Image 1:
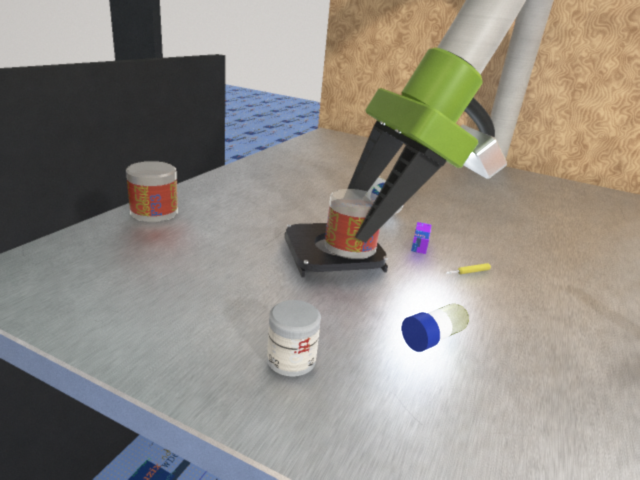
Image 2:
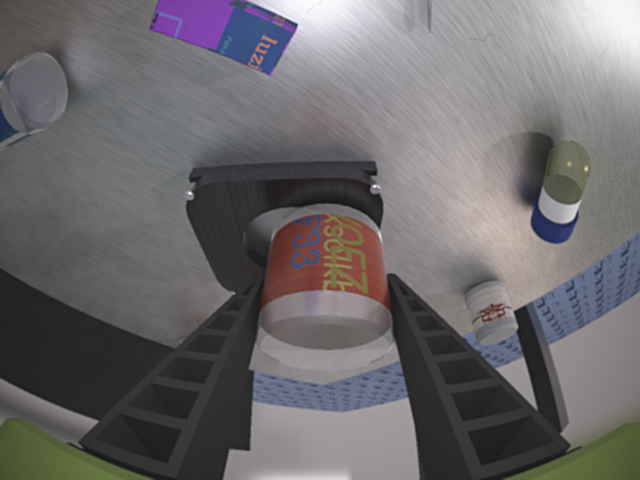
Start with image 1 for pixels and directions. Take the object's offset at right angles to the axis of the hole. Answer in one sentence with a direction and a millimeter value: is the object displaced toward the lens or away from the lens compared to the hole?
It is displaced 11.9 mm toward the lens.

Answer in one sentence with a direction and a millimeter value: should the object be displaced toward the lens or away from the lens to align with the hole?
It should be displaced 11.9 mm away from the lens.

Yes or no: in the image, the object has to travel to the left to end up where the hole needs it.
Yes

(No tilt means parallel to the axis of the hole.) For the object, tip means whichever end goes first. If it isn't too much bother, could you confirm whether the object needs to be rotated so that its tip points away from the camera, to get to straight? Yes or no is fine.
Yes
